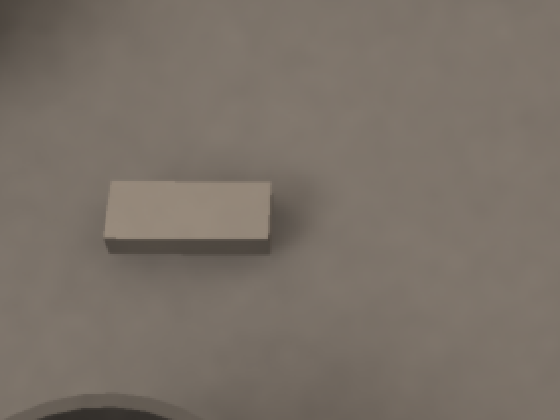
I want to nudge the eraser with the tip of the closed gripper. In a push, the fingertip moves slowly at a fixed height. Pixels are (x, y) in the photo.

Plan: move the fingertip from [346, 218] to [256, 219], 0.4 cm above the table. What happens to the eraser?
It slides along with almost no turn.
